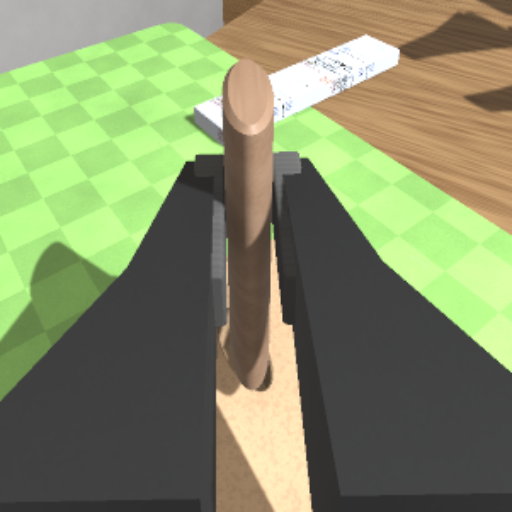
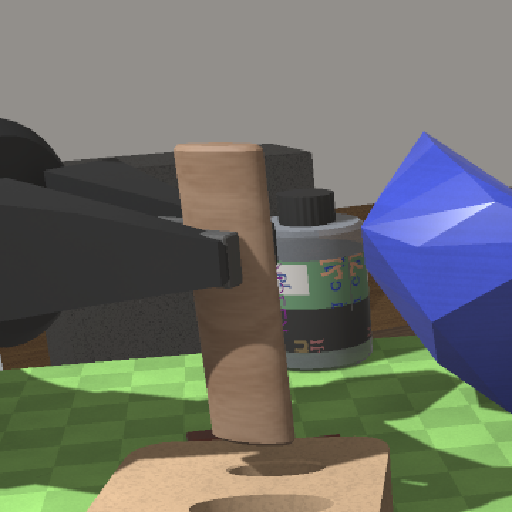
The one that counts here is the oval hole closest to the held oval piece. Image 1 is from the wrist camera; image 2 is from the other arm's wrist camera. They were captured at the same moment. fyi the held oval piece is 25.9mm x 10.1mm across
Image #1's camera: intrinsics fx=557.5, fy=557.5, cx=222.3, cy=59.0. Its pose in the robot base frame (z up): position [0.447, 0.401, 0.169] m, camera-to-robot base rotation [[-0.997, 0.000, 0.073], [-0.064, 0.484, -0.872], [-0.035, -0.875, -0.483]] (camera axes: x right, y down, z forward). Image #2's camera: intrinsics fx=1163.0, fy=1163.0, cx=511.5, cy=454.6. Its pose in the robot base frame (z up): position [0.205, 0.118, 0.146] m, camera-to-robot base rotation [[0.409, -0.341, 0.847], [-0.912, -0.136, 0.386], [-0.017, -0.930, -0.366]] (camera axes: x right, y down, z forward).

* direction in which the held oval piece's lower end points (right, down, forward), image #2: [0.04, 0.93, 0.37]
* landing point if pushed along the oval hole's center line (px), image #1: [249, 362]
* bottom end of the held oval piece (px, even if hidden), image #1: [249, 343]

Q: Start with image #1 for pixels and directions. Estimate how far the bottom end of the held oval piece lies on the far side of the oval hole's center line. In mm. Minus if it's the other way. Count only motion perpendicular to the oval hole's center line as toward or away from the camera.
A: -5.2
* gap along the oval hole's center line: 8.5 mm
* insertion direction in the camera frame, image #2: [0.02, 0.93, 0.37]

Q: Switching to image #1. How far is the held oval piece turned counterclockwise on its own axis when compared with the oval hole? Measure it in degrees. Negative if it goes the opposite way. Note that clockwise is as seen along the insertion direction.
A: -23

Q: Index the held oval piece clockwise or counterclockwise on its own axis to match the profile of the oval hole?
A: counterclockwise
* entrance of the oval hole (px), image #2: [276, 468]
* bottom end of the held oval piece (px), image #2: [254, 439]
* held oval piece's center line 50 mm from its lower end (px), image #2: [231, 261]
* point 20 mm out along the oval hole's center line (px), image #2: [269, 400]

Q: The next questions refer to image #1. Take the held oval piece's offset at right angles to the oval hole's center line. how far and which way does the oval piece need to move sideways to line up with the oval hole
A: 1.8 mm left

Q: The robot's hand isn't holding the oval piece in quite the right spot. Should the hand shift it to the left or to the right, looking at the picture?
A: It should shift it to the left.
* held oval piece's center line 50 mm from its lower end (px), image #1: [248, 203]
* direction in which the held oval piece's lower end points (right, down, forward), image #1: [0.03, 0.87, 0.50]
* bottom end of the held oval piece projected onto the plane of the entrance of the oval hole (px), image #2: [257, 468]
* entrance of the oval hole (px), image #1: [242, 345]
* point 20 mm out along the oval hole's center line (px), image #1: [241, 297]

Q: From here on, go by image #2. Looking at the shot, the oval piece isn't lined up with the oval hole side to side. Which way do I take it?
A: Right

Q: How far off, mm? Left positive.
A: 5.3 mm
